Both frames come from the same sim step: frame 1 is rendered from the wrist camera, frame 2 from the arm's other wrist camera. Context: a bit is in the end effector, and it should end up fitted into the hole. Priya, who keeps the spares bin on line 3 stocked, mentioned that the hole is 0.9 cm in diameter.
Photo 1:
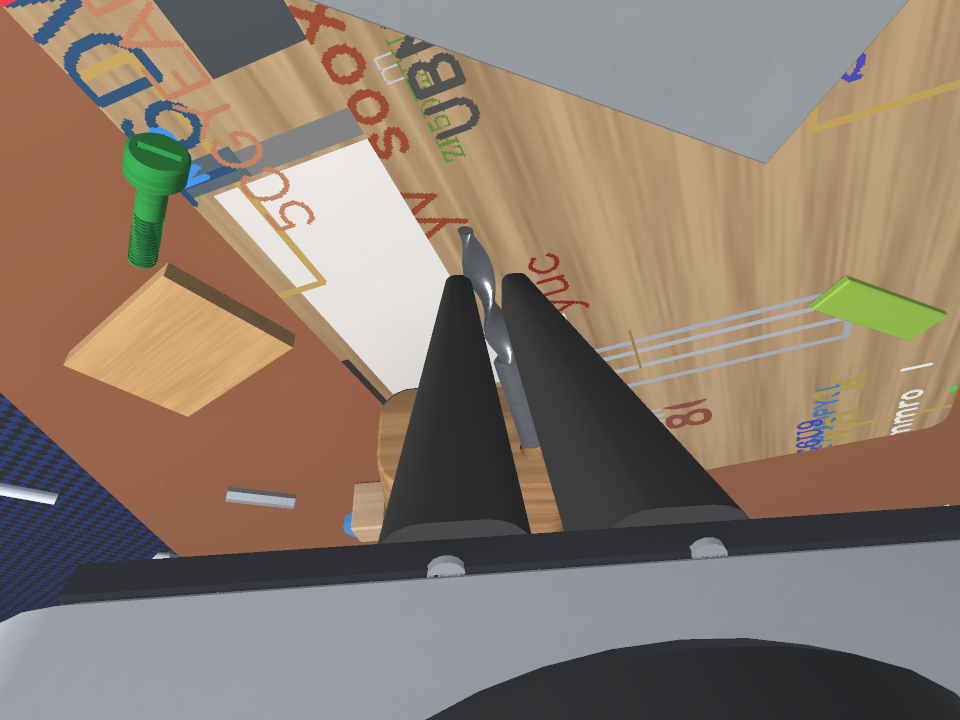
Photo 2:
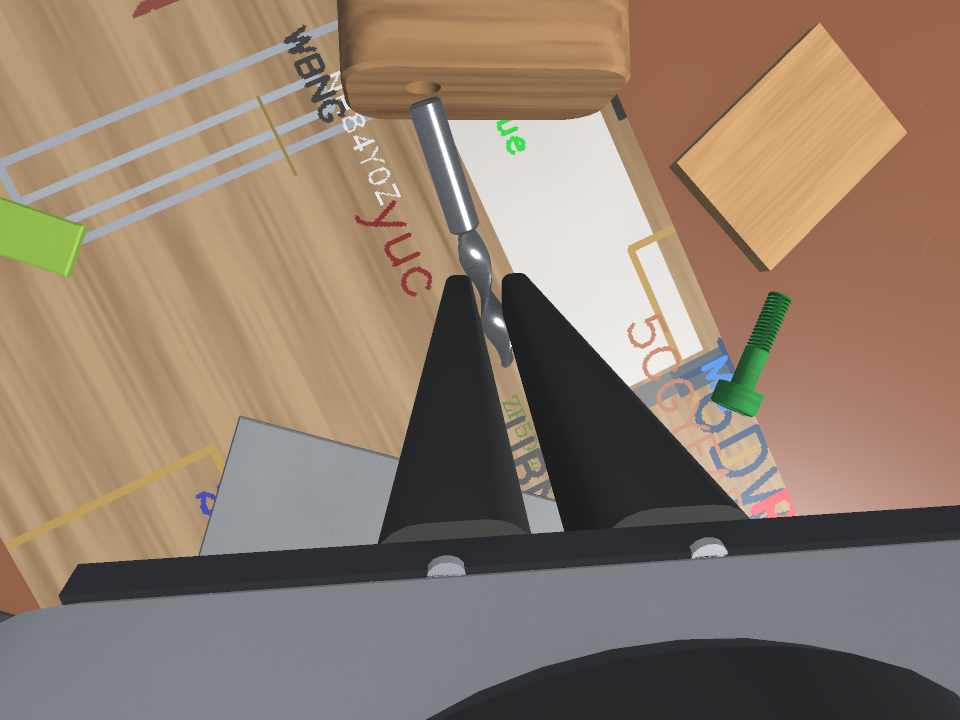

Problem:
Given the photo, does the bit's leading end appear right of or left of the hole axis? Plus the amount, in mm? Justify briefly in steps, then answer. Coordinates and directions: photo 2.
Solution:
Leading end at (423, 100), hole at (423, 87)
Gap along the axis ≈ 2.9 mm
Pushed straight in, it lands at (423, 89)
Its miss has a component of 0.0 px right
Scale that way ≈ 3.93 px/mm
Offset = 0.0 / 3.93 = 0.0 mm
Final answer: 0.0 mm
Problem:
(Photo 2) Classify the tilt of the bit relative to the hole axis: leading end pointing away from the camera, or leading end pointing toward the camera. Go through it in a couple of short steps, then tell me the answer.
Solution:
If it were straight, the bit would be seen about 71° from end-on
It's seen about 94° from end-on
Its back end leans 94 - 71 = 23° away from the camera, so its leading end points toward the camera
Final answer: toward
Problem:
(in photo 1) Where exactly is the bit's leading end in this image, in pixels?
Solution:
(533, 441)
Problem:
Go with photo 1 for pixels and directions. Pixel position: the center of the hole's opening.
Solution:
(533, 448)
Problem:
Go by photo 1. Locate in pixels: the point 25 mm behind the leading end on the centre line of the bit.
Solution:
(514, 383)
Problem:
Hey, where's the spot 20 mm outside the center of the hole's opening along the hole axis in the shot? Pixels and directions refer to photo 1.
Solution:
(539, 417)
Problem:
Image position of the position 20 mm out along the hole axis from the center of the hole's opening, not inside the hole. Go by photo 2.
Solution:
(426, 167)
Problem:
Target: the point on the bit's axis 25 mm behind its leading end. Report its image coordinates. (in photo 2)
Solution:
(454, 194)
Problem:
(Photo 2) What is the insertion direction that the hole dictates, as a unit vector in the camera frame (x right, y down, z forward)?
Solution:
[-0.04, -1.00, -0.05]
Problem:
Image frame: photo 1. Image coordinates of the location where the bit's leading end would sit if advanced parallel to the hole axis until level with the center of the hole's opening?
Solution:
(532, 445)
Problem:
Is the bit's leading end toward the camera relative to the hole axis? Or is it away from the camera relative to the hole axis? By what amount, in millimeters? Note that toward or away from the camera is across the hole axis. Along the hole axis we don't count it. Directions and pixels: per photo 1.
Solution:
away, 1.0 mm
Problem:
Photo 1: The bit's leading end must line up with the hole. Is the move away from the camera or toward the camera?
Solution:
toward
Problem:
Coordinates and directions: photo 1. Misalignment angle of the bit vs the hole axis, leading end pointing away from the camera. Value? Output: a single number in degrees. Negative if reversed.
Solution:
-16
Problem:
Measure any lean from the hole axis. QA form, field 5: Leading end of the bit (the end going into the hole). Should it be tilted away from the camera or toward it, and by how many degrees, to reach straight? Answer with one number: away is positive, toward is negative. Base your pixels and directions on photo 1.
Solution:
16°
